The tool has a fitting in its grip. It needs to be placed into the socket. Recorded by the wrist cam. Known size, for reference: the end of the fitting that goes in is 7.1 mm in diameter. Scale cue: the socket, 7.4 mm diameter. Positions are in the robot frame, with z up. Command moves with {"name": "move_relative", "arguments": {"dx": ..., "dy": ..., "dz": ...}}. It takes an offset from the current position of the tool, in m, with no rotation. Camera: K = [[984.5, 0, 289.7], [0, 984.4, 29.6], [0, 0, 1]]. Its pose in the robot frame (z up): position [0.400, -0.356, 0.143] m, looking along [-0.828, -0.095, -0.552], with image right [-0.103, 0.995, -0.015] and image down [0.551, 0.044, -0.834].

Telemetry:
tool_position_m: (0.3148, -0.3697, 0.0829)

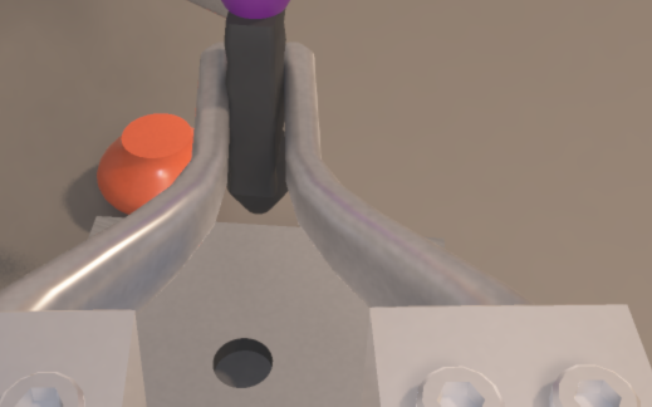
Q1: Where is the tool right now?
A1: (0.3148, -0.3697, 0.0829)

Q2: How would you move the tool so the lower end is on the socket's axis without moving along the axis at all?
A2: {"name": "move_relative", "arguments": {"dx": 0.0019, "dy": -0.0025, "dz": 0.0000}}
